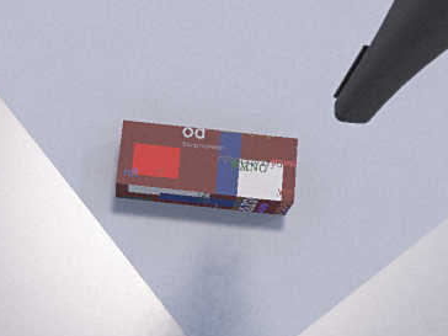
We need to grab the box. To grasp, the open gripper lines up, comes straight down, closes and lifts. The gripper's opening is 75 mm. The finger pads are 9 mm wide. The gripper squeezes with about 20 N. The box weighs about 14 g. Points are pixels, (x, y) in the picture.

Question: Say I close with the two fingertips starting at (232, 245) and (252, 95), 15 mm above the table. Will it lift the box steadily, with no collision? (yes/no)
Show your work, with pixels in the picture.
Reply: Way in: clear.
The fingers overlap it by 7 mm from their tips.
Width at the pads: 31 mm
Once gripped, the pads press on it head-on.
Weight: about 14 g
Center of mass: (205, 168), 17 mm horizontally from the middle of where it's gripped
The pads can hold that.
Answer: yes
